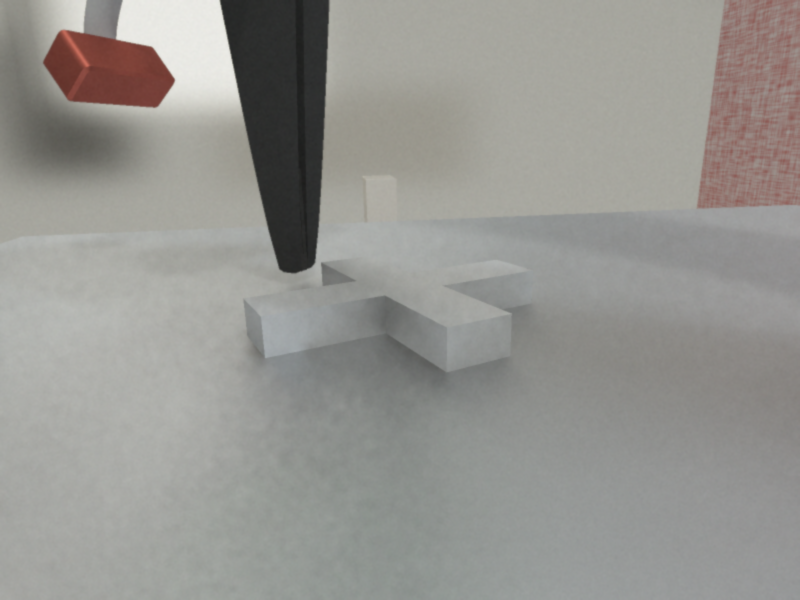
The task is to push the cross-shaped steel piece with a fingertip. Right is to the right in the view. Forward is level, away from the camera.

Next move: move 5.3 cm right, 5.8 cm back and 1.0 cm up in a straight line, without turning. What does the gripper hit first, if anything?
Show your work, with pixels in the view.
Path of the gripper's tip: [297, 270] to [427, 279]
Height above the table: 0.5 cm to 1.4 cm
After 1.8 cm, a finger hits the cross-shaped steel piece at [321, 262].
Answer: The cross-shaped steel piece
